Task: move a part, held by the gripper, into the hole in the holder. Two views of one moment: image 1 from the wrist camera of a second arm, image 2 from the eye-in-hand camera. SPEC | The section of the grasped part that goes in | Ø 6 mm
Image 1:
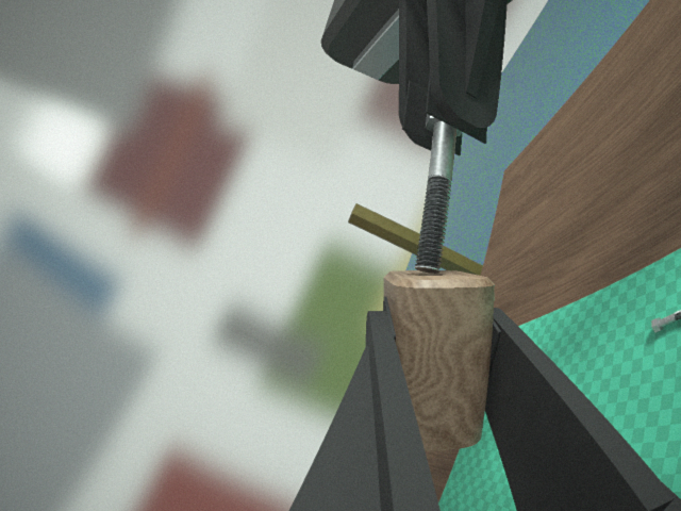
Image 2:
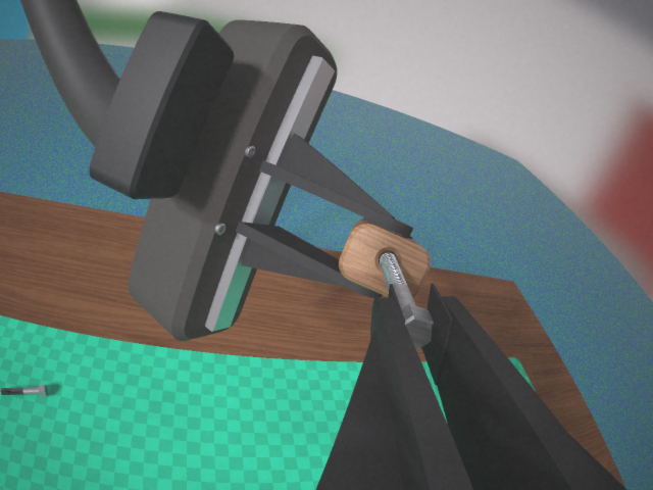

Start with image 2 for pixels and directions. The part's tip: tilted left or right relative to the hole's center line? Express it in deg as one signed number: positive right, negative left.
-6

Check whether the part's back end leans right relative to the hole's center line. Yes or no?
yes

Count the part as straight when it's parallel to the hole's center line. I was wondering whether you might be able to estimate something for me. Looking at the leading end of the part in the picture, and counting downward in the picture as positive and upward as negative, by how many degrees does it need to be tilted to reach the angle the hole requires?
+15°

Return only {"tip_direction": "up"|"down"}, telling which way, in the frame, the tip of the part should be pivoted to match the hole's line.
{"tip_direction": "down"}
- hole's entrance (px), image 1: (427, 274)
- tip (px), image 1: (427, 270)
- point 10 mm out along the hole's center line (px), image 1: (427, 229)
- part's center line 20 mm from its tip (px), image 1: (438, 187)
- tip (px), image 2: (387, 260)
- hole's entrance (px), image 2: (388, 260)
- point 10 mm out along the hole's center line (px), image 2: (390, 266)
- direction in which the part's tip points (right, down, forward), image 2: [0.01, -0.37, 0.93]
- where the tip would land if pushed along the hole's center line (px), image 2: (387, 260)
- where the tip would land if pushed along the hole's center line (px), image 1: (427, 274)
